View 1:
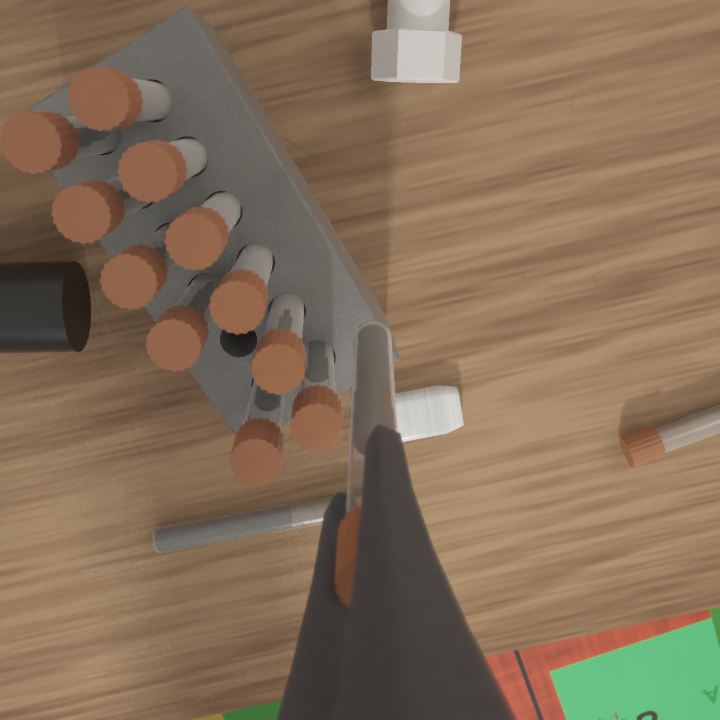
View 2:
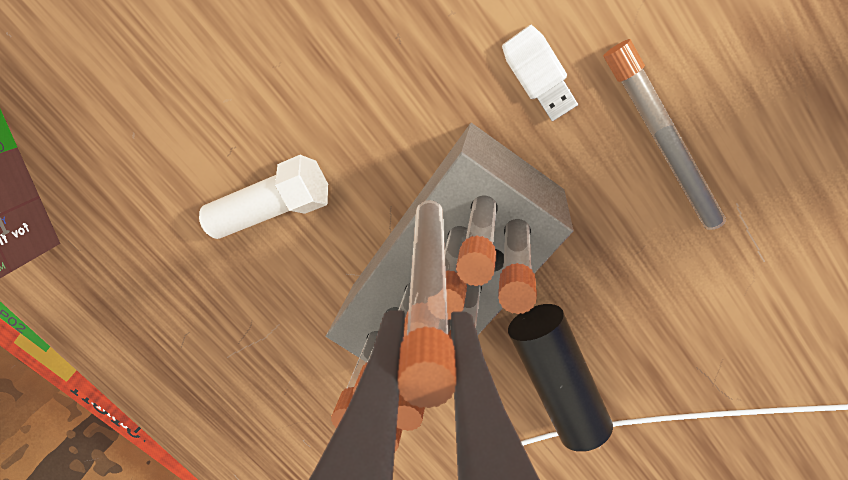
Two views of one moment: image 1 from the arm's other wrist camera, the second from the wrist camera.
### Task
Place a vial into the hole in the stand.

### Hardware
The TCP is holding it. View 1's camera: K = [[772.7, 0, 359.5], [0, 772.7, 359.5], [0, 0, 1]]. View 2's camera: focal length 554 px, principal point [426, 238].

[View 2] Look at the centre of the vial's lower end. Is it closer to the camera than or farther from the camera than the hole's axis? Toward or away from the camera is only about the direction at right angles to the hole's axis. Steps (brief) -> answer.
View 2: tip at [429, 211], hole at [492, 260]
View 1: tip at [372, 336], hole at [238, 339]
Let g be the gap along the axis, d the offset away from view 2's camera, and s the offset to the right in view 2
s ≈ -25.3 mm
In view 2 it looks -14.0 mm out along the axis: 0.46 g + 0.88 d + 0.12 s = -14.0
In view 1 it looks 29.5 mm across the axis (right is positive): -0.97 d - 0.24 s = 29.5
Solving: g = 22.4 mm, d = -24.2 mm
So: Closer

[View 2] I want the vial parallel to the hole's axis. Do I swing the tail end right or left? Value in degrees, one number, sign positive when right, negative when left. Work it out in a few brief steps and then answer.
Tip at [429, 211]
50 mm back along its center line: [428, 288]
If it were straight, that would be at [400, 287]
The difference has a component of 27.2 px right
At about 4.03 px/mm, that's 27.2 / 4.03 = 6.7 mm
Its tail end leans asin(6.7 / 50) = 8° that way, so its tip points left
So: -8
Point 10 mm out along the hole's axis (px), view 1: [234, 351]
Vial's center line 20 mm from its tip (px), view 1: [373, 373]
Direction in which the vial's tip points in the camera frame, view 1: [0.01, -0.43, 0.91]
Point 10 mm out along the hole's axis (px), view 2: [491, 272]
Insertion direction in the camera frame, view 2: [0.15, -0.42, 0.90]
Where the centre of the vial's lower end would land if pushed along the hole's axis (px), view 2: [438, 188]
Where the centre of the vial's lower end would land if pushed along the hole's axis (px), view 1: [367, 312]
